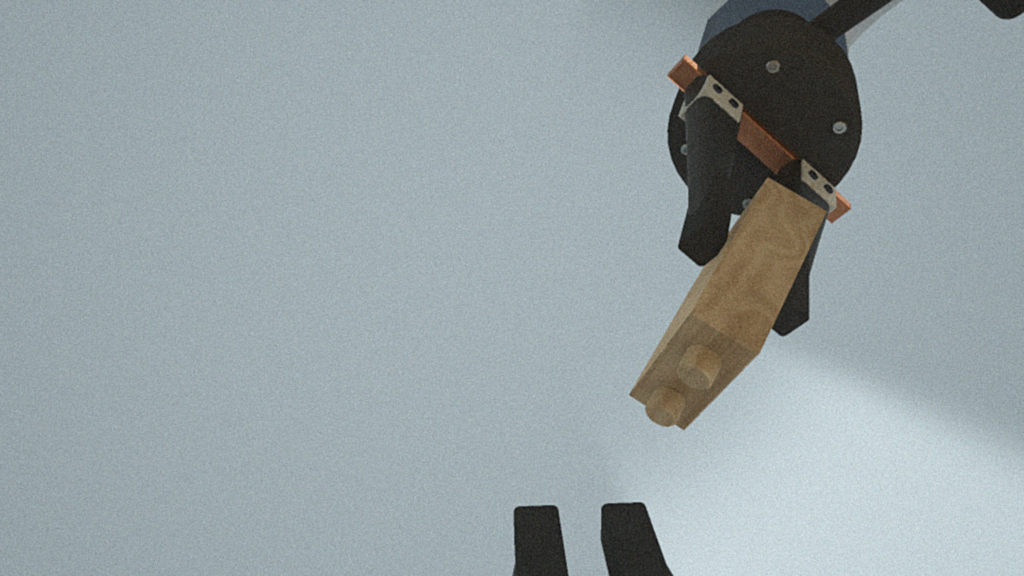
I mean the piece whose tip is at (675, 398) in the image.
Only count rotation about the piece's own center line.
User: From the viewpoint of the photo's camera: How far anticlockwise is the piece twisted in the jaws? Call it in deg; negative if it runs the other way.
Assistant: +17

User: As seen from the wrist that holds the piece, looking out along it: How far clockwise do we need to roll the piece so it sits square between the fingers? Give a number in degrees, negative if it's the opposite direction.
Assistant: -17

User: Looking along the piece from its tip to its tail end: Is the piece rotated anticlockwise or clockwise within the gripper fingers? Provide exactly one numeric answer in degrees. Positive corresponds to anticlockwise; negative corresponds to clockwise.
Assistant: +17

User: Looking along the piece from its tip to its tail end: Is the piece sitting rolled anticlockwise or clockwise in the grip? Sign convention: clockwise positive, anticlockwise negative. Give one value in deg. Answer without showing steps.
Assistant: -17
